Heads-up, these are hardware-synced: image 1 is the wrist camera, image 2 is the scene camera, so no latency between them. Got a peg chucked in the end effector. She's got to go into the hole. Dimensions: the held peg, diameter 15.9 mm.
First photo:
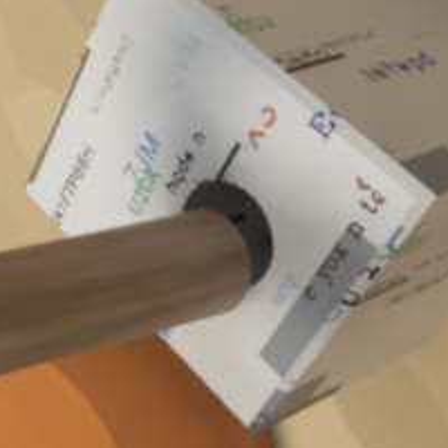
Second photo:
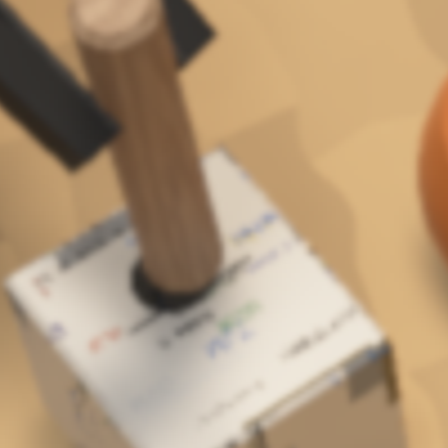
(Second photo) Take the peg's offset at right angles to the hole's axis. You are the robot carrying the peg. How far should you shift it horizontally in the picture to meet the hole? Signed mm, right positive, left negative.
-3.1 mm
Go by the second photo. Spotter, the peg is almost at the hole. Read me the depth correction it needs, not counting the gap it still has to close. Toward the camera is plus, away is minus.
+2.7 mm
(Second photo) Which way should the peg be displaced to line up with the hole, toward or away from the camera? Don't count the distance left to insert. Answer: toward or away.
toward
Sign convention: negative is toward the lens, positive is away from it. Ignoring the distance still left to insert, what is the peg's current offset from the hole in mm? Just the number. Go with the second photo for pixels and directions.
2.7
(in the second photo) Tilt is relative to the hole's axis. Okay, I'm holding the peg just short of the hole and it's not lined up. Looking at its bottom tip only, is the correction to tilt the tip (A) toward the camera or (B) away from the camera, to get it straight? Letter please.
A
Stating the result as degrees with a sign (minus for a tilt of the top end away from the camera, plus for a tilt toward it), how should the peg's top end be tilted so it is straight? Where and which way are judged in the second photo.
-6°
